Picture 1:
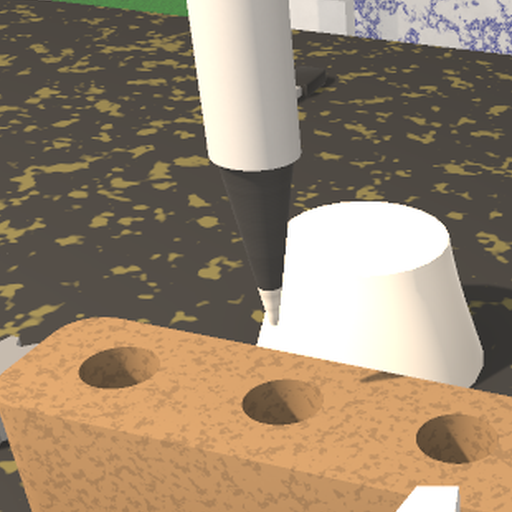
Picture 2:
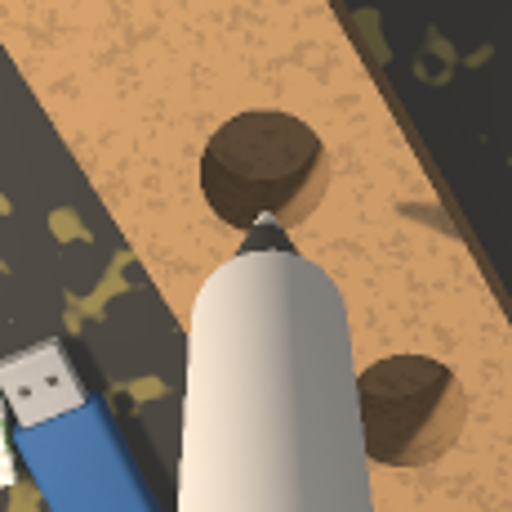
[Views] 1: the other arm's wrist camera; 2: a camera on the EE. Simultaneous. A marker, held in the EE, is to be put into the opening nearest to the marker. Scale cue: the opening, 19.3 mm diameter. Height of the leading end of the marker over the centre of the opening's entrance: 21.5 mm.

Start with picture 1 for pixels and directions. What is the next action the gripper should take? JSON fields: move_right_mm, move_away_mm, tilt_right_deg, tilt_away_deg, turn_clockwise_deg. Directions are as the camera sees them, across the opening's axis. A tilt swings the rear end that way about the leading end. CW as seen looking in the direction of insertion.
{"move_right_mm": 0.0, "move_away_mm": 0.0, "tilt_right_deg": 0, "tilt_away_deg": 0, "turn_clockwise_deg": 0}
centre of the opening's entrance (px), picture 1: (283, 401)
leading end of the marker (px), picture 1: (274, 324)
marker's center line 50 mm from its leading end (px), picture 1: (249, 103)
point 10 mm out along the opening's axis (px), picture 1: (279, 366)
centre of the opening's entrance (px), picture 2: (264, 172)
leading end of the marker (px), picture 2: (266, 218)
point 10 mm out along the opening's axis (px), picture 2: (265, 193)
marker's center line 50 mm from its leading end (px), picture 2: (270, 357)
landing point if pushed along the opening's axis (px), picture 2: (264, 172)
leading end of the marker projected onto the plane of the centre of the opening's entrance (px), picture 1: (282, 401)
